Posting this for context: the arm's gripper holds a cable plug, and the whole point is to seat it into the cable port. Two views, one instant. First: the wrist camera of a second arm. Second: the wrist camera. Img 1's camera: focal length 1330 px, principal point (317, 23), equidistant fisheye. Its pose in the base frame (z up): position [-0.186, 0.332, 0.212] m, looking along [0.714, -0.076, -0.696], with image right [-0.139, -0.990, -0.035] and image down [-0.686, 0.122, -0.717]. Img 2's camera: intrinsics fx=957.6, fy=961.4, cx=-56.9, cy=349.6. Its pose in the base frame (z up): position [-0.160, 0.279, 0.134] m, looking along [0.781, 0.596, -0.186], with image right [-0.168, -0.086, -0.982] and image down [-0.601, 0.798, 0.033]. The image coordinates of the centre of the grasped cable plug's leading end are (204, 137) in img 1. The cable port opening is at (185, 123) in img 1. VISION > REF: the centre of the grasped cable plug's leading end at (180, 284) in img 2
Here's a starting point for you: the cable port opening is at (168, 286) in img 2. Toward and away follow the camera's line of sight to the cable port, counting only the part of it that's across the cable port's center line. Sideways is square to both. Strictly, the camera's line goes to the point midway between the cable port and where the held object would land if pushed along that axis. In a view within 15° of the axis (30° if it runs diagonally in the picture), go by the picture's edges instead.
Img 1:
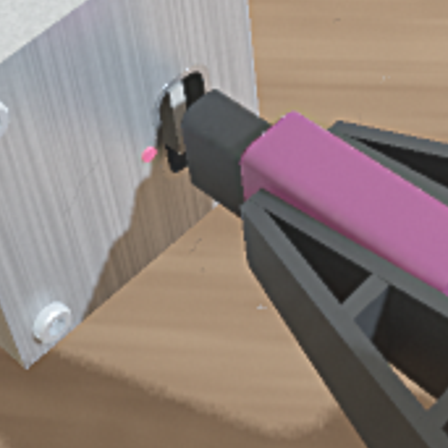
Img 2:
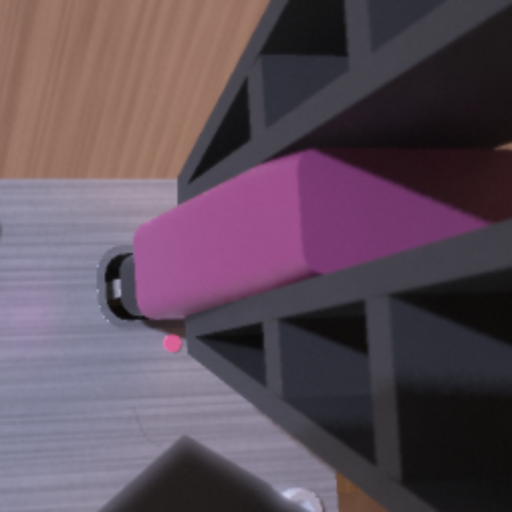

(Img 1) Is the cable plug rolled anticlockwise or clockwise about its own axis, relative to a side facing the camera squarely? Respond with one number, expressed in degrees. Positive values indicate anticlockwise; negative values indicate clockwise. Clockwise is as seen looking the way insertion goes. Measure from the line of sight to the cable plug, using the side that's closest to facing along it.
-29

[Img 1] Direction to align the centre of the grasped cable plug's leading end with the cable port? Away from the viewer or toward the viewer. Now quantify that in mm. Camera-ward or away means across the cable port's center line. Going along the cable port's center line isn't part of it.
0.2 mm away

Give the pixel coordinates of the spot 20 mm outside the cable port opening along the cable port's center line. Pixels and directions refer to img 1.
(304, 203)

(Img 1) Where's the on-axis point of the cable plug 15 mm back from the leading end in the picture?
(293, 198)

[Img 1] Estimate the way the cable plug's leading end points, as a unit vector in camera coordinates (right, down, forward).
[-0.75, -0.44, 0.49]

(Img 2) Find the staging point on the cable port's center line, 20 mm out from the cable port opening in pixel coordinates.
(254, 259)

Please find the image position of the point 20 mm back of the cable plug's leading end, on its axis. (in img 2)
(272, 255)

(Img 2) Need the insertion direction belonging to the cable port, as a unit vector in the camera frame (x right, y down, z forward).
[-0.18, 0.06, 0.98]

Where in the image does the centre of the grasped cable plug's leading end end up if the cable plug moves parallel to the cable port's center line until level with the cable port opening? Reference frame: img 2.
(167, 288)

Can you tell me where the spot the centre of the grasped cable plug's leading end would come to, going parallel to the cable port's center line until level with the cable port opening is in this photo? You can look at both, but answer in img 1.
(184, 123)

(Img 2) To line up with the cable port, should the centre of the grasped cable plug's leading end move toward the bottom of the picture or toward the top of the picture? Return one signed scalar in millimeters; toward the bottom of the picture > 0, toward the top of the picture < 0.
-0.2
